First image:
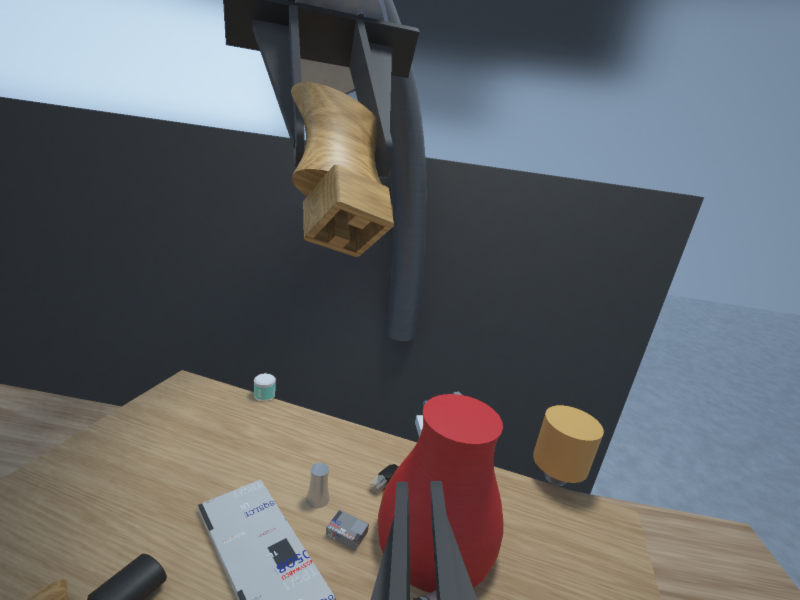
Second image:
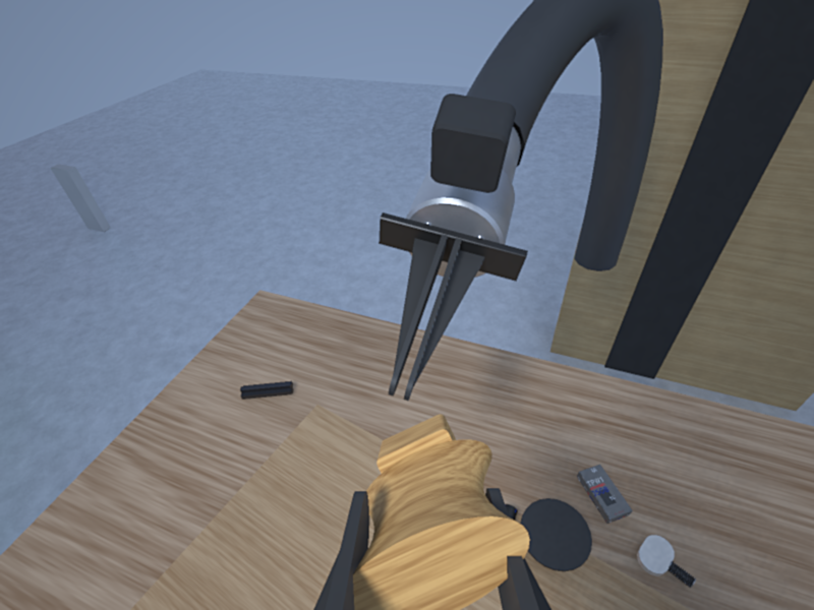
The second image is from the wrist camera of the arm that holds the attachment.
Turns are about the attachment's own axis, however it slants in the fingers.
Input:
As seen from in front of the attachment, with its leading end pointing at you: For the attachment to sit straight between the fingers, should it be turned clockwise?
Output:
No

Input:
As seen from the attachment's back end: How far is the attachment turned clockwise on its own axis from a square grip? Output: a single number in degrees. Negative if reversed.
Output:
-24
